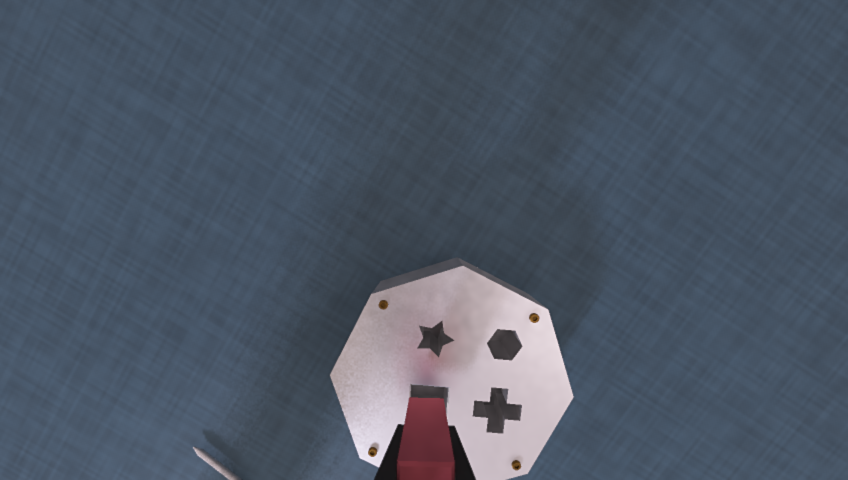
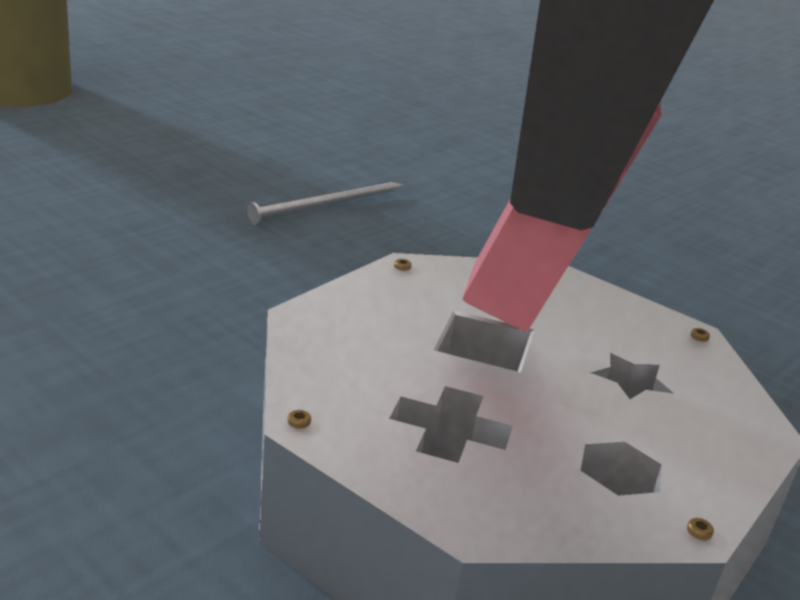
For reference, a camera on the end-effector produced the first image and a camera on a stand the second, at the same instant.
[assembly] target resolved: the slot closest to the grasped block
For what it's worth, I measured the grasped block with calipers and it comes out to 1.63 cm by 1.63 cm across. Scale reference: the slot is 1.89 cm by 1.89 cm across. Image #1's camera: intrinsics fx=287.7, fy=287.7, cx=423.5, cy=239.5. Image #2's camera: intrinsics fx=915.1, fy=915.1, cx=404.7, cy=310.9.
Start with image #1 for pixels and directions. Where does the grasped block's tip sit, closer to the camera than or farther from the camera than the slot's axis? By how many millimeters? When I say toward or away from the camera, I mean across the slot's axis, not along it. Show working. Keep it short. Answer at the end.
Image #1: leading end at [426, 416], slot at [428, 404]
Image #2: leading end at [497, 301], slot at [485, 339]
Let g be the gap along the axis, d the offset away from image #1's camera, and s the offset to the right in image #1
s ≈ -1.1 mm
In image #1 it looks 4.8 mm out along the axis: 0.57 g + 0.82 d = 4.8
In image #2 it looks 9.1 mm out along the axis: 0.86 g + 0.01 d - 0.51 s = 9.1
Solving: g = 9.9 mm, d = -1.1 mm
=> closer, 1.1 mm

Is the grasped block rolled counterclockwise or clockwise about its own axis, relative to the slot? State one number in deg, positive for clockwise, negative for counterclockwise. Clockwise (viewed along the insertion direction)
-4

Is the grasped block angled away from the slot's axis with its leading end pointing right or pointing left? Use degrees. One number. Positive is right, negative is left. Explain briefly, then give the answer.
Leading end at [426, 416]
30 mm back along its center line: [425, 448]
If it were straight, that would be at [425, 473]
The difference has a component of 0.3 px right
At about 2.72 px/mm, that's 0.3 / 2.72 = 0.1 mm
Its back end leans asin(0.1 / 30) = 0° that way
=> 0

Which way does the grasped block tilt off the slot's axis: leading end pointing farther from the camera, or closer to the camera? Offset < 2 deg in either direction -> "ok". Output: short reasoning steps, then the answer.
Leading end at [426, 416]
30 mm back along its center line: [425, 448]
If it were straight, that would be at [425, 473]
The difference has a component of 22.3 px closer to the camera
At about 2.53 px/mm, that's 22.3 / 2.53 = 8.8 mm
Its back end leans asin(8.8 / 30) = 17° that way, so its leading end points farther from the camera
=> farther

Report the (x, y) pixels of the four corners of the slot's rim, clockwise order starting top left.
[411, 385], [448, 388], [445, 423], [408, 420]

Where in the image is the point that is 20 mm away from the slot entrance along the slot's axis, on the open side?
[428, 434]

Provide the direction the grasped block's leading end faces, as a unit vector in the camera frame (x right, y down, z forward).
[0.01, 0.21, 0.98]

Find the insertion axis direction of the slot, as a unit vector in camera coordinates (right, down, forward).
[0.02, -0.09, 1.00]

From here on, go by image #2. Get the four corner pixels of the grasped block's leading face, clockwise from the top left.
[473, 273], [528, 301], [522, 331], [464, 302]

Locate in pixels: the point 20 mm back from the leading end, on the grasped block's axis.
[538, 231]

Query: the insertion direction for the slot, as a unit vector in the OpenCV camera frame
[-0.12, 0.86, 0.50]

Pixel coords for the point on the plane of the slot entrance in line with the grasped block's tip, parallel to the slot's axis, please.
[490, 338]

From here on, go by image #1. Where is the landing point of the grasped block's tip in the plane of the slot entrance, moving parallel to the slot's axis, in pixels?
[426, 402]

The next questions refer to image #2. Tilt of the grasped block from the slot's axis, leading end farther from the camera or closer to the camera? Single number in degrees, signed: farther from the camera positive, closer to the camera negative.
1
